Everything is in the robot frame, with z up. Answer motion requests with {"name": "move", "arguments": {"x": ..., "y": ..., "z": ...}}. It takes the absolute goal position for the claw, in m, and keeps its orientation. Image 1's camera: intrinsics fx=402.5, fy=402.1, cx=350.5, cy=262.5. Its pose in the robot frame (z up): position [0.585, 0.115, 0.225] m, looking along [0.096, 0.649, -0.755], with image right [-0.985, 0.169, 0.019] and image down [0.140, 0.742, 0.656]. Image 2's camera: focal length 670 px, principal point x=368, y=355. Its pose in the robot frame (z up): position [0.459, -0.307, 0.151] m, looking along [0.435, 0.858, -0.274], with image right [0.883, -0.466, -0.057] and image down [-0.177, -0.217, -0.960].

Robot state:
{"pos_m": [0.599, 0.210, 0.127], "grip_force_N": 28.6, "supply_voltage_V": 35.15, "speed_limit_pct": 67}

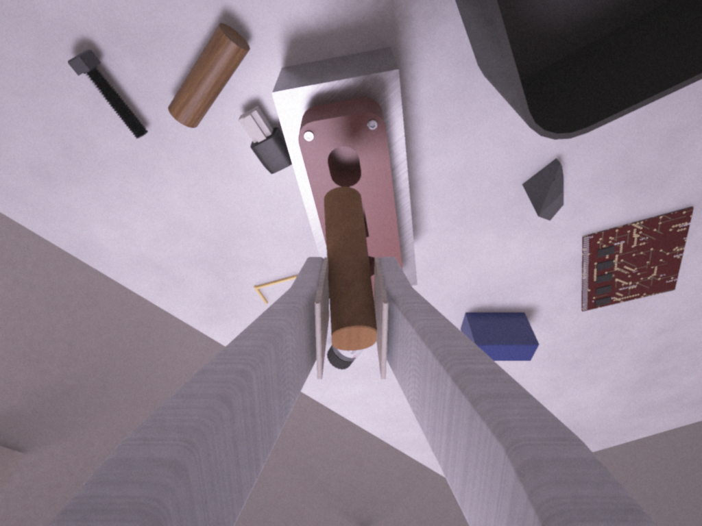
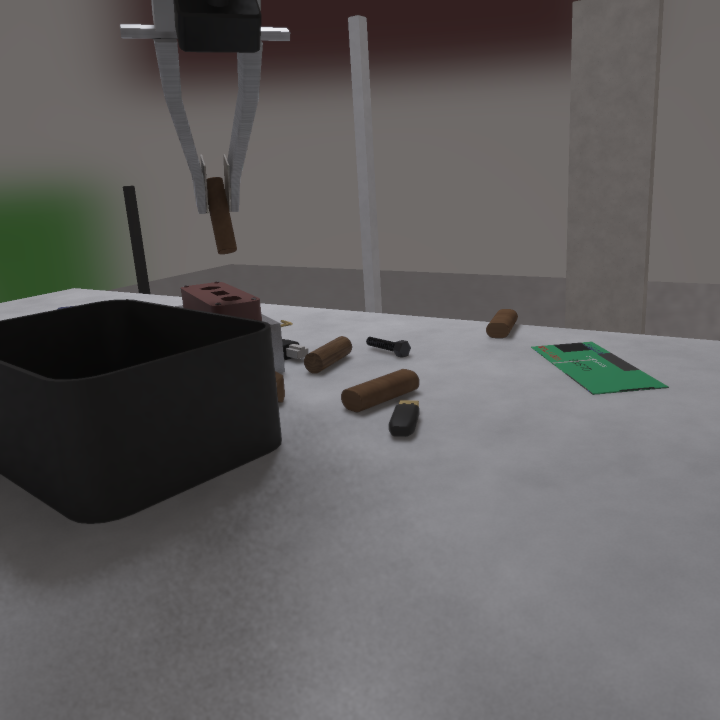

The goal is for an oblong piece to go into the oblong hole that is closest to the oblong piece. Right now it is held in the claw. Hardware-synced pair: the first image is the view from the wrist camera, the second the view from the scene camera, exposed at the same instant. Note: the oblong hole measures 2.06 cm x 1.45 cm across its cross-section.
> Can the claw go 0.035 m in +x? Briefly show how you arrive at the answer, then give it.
Now at [0.599, 0.210, 0.127]
Move by [0.035, 0.000, 0.000]
x: 0.599 + 0.035 = 0.634
y: 0.210 + 0.000 = 0.210
z: 0.127 + 0.000 = 0.127
=> {"name": "move", "arguments": {"x": 0.634, "y": 0.210, "z": 0.127}}
